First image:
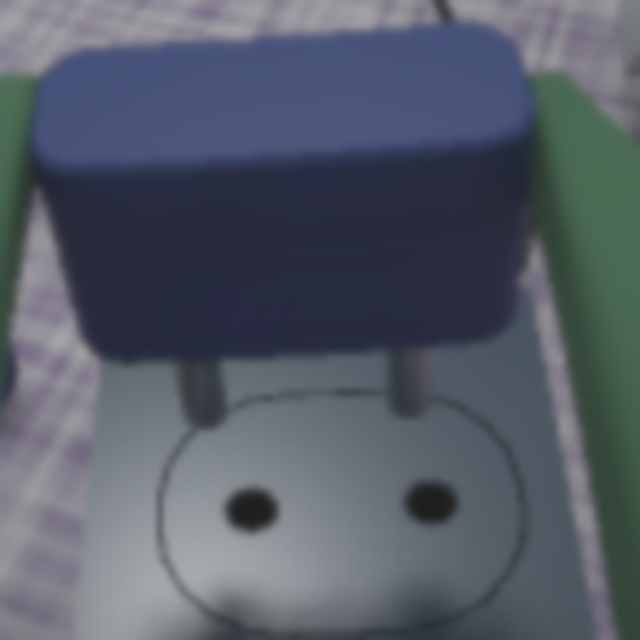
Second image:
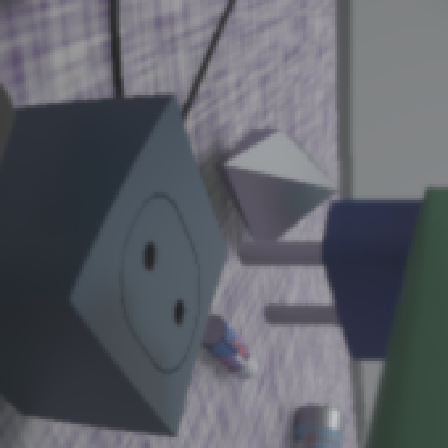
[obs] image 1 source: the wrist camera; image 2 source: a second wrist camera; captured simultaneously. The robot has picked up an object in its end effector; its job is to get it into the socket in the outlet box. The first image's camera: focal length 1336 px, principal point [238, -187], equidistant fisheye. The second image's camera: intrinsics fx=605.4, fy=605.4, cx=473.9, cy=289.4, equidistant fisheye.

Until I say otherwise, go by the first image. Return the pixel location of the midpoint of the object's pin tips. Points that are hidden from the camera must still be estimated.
[308, 410]

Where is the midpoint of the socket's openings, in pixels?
[341, 507]

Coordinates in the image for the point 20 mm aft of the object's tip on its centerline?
[295, 276]

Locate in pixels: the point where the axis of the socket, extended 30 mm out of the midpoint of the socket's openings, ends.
[346, 340]

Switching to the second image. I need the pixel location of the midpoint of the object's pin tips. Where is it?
[254, 285]

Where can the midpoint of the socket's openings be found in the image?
[165, 285]

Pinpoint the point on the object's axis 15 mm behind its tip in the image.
[328, 286]

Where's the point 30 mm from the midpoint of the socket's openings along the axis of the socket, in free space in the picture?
[301, 291]

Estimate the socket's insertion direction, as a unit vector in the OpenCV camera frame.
[-1.00, -0.04, -0.05]

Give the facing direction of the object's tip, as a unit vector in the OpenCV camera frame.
[-1.00, -0.01, -0.01]

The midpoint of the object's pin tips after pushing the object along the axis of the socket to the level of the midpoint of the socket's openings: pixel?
[157, 281]

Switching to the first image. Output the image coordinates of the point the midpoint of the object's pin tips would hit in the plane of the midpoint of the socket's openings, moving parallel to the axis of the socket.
[309, 521]

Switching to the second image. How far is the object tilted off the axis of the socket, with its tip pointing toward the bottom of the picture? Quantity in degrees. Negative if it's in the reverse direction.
2

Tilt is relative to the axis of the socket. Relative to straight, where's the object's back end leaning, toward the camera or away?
It's leaning toward the camera.

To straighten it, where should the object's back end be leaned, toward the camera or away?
It should be leaned away from the camera.

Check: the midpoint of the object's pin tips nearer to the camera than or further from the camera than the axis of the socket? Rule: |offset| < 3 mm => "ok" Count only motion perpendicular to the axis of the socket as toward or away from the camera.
Nearer

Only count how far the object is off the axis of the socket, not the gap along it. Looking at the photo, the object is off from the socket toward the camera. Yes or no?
Yes
